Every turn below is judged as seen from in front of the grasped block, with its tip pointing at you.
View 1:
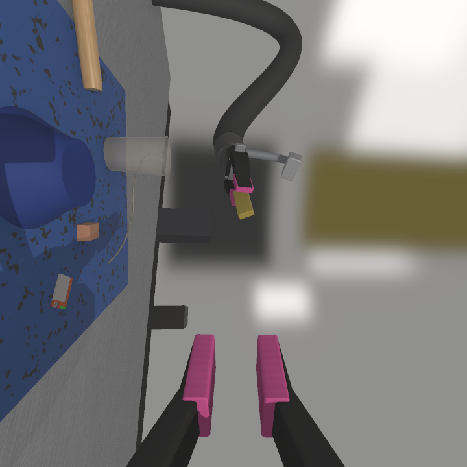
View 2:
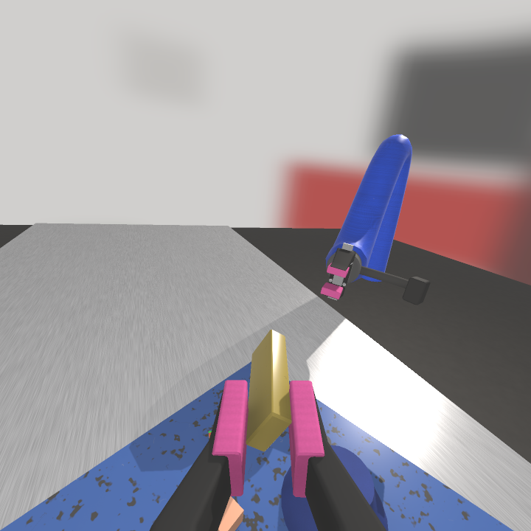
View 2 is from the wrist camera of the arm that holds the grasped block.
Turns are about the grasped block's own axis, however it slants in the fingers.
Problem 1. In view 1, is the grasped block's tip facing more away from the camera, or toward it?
toward
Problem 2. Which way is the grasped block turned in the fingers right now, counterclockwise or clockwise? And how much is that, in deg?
counterclockwise, 31°
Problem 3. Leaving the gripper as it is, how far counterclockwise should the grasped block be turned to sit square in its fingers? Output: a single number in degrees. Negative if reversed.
-31
